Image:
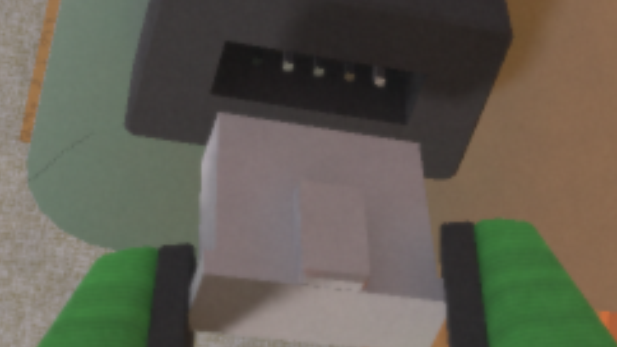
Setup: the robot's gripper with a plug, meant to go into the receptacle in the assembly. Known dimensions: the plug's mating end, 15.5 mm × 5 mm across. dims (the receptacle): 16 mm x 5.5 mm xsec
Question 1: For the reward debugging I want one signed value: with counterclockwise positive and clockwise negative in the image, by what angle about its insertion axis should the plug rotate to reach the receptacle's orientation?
1.7°
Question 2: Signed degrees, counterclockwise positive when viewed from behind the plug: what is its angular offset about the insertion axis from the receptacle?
-1.7
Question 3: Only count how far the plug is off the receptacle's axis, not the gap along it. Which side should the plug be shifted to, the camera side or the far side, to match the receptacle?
The camera side, 1.8 mm.
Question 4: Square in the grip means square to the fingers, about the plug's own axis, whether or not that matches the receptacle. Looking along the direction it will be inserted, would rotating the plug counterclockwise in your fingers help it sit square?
Yes
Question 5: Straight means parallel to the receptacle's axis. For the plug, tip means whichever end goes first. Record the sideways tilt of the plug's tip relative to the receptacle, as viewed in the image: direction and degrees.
Left, 1.5°
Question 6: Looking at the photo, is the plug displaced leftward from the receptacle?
Yes
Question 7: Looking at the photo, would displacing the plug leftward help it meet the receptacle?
No
